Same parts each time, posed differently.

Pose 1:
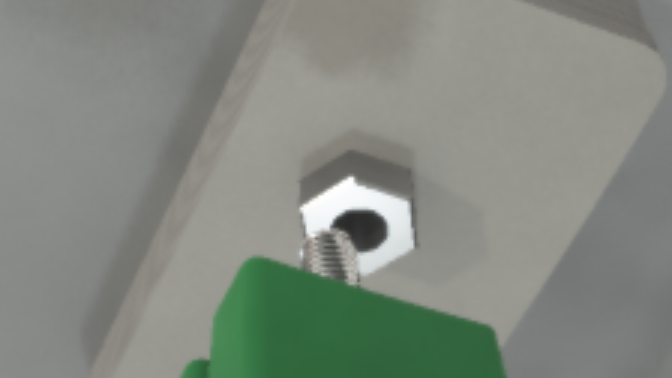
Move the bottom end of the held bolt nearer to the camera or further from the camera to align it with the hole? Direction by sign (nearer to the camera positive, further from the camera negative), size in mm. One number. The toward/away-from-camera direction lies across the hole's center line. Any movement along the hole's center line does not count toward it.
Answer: -7
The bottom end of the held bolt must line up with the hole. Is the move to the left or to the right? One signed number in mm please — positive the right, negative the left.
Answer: 3
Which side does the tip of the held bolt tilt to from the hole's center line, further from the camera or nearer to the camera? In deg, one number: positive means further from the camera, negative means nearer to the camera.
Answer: 0
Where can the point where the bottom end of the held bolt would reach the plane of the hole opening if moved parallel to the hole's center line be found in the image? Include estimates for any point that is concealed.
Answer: (327, 171)

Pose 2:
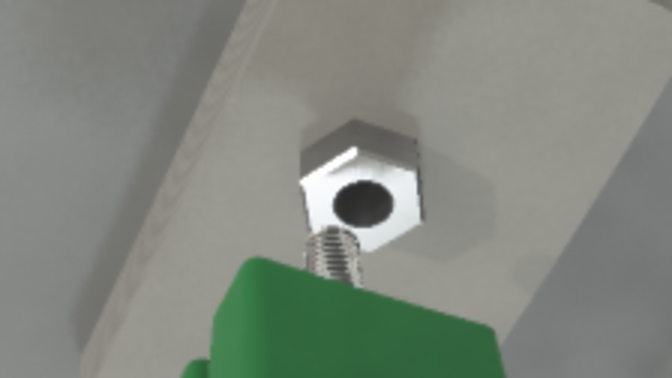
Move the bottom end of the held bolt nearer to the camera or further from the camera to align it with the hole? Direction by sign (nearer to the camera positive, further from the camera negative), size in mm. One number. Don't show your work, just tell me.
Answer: -1
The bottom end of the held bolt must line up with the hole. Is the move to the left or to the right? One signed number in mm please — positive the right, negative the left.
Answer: 3
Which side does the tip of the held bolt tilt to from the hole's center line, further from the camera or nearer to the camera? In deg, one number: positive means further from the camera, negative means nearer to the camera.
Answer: -1
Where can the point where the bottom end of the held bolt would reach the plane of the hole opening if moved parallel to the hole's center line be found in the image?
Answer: (330, 193)
